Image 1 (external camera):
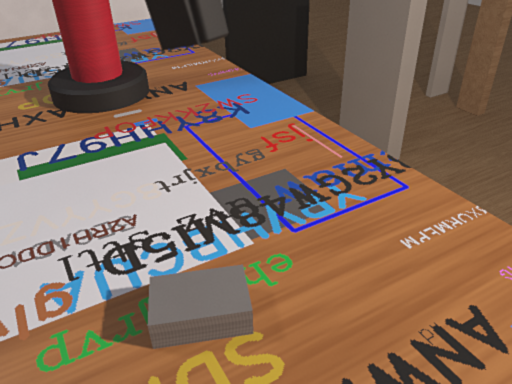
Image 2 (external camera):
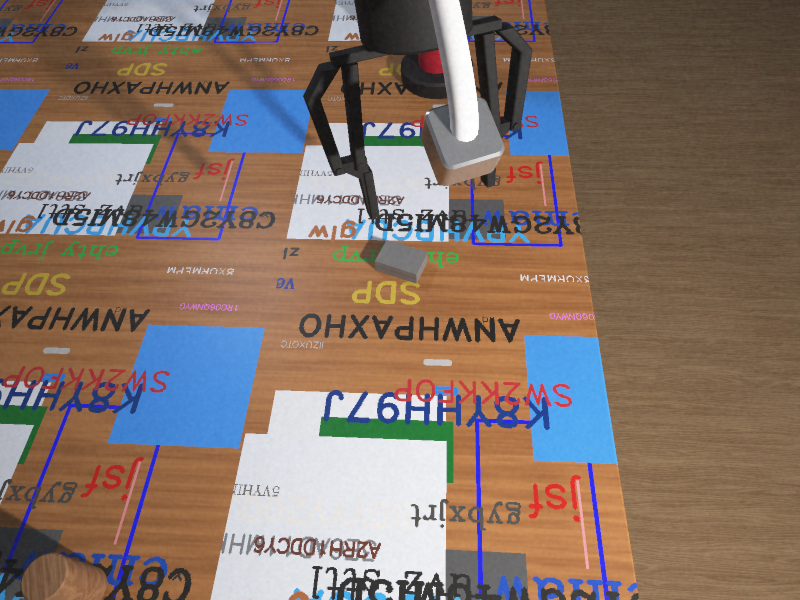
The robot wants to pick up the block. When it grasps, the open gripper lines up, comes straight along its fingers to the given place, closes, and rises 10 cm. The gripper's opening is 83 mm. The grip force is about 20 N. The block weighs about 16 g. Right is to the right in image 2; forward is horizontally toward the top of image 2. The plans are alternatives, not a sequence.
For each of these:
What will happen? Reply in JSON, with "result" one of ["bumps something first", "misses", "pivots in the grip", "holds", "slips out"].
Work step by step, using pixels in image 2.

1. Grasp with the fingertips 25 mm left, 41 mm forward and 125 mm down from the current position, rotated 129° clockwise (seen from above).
Open fingertips: (387, 292) and (417, 227)
Their height above the table: 12 mm
Way in: clear.
The fingers overlap it by 4 mm from their tips.
Width at the pads: 28 mm
Once gripped, the pads press on it head-on.
Weight: about 16 g
Center of mass: (401, 261)
The pads can hold that.
Answer: {"result": "holds"}

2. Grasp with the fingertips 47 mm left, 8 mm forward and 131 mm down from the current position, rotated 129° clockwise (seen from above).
Open fingertips: (362, 326) and (395, 257)
Their height above the table: 6 mm
Way in: a finger hits the block at (403, 254).
Answer: {"result": "bumps something first"}

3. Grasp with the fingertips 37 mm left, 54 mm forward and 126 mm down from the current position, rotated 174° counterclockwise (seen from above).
Open fingertips: (348, 256) and (431, 240)
Their height above the table: 12 mm
Way in: clear.
The fingers overlap it by 4 mm from their tips.
They meet a corner or a slope.
That's too steep for friction to hold.
Answer: {"result": "slips out"}

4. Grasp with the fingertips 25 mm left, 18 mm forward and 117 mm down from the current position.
Open fingertips: (359, 285) and (444, 261)
Their height above the table: 20 mm
Way in: clear.
Between the pads: nothing. They close 4 mm short of it.
Answer: {"result": "misses"}

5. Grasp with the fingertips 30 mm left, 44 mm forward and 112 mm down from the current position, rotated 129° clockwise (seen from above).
Open fingertips: (380, 281) and (412, 216)
Their height above the table: 26 mm
Way in: clear.
Between the pads: nothing. They close 10 mm short of it.
Answer: {"result": "misses"}

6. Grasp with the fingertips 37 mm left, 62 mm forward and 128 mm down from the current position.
Open fingertips: (350, 254) and (430, 232)
Their height above the table: 9 mm
Way in: clear.
The fingers overlap it by 6 mm from their tips.
They meet a corner or a slope.
That's too steep for friction to hold.
Answer: {"result": "slips out"}
